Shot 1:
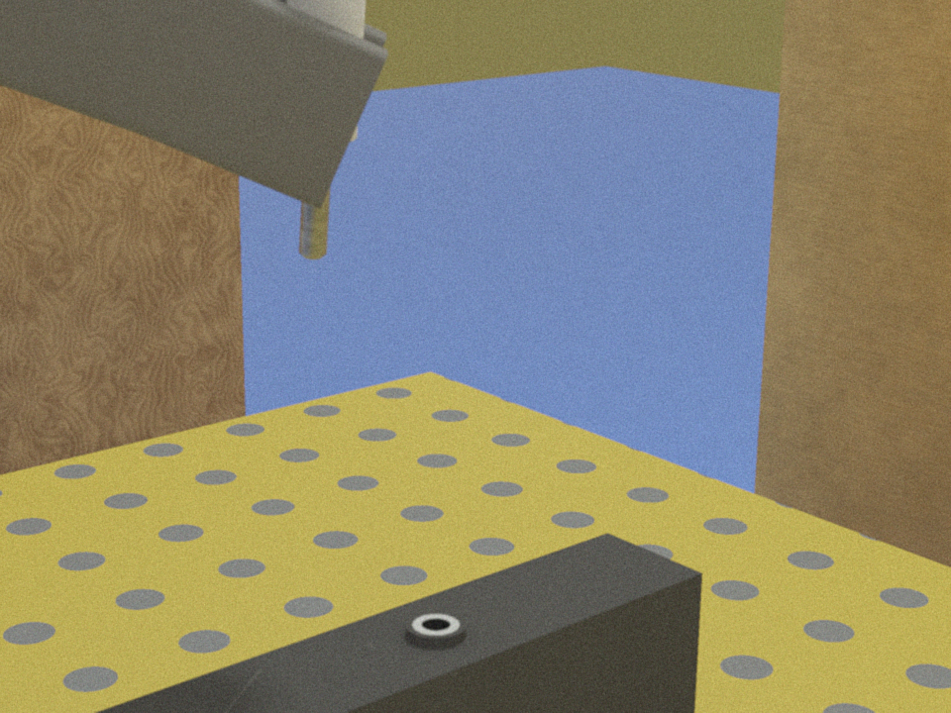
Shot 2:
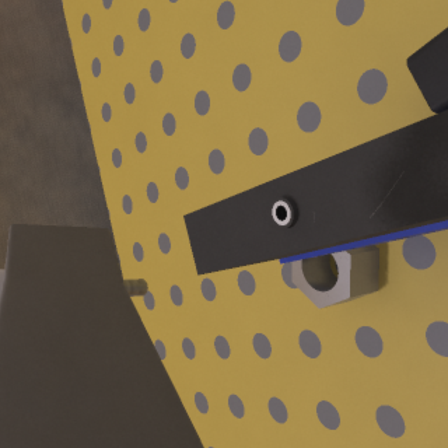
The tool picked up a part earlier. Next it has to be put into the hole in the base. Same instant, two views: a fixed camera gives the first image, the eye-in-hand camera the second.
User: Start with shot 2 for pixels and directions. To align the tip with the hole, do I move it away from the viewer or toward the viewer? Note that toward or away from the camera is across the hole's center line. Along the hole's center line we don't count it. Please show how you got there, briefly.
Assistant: Shot 2: tip at (144,287), hole at (281,213)
Shot 1: tip at (312,256), hole at (435,624)
Let g be the gap along the axis, d the offset away from shot 2's camera, and s the offset downward in shot 2
s ≈ 12.4 mm
In shot 2 it looks 31.9 mm out along the axis: 0.73 g + 0.68 d - 0.03 s = 31.9
In shot 1 it looks -17.8 mm across the axis (right is positive): 0.81 d - 0.59 s = -17.8
Solving: g = 56.3 mm, d = -12.9 mm
Final answer: away
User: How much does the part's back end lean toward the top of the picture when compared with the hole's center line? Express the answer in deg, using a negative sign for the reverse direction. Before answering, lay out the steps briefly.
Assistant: Tip at (144,287)
10 mm back along its center line: (106,289)
If it were straight, that would be at (107,294)
The difference has a component of 5.8 px toward the top of the picture
At about 4.41 px/mm, that's 5.8 / 4.41 = 1.3 mm
Its back end leans asin(1.3 / 10) = 7° that way, so its tip points toward the bottom of the picture
Final answer: 7
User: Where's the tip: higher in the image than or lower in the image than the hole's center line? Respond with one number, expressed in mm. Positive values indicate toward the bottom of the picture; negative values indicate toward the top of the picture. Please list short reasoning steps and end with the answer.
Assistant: Tip at (144,287), hole at (281,213)
Gap along the axis ≈ 56.2 mm
Pushed straight in, it lands at (326,250)
Its miss has a component of 45.2 px toward the bottom of the picture
Scale that way ≈ 3.65 px/mm
Offset = 45.2 / 3.65 = 12.4 mm
Final answer: 12.4
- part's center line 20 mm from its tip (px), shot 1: (319,119)
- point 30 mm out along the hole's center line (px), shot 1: (437,436)
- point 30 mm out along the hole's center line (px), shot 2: (194,227)
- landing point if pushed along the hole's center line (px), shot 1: (318,617)
